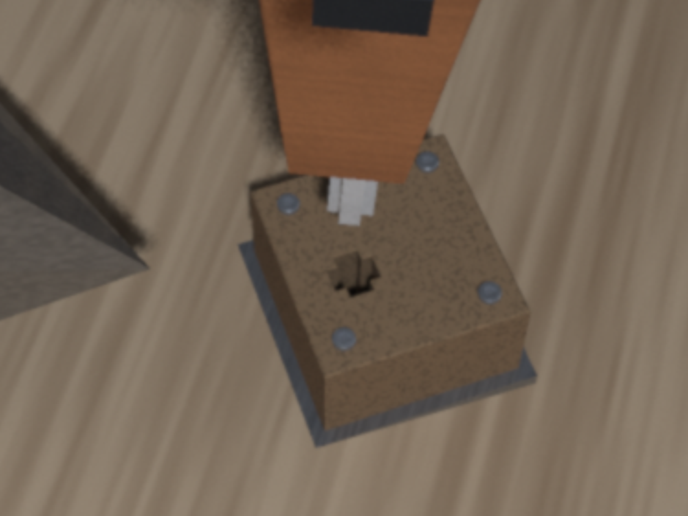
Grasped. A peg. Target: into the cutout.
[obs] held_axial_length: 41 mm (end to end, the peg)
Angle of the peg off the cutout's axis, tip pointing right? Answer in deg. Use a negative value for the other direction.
-2
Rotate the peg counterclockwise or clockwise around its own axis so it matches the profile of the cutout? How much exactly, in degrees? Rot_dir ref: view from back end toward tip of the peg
25° counterclockwise
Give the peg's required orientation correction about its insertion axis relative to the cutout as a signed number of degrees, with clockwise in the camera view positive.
-25°
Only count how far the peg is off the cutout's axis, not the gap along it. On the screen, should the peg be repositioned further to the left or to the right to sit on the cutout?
It should be repositioned further to the right.
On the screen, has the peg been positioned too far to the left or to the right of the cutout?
It has been positioned too far to the left.
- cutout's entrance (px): (353, 272)
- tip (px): (350, 205)
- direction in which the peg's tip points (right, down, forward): [-0.01, 0.44, 0.90]
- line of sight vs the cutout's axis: 30°
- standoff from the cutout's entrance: 0.0225 m
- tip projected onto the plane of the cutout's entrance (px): (348, 274)
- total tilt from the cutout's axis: 7°
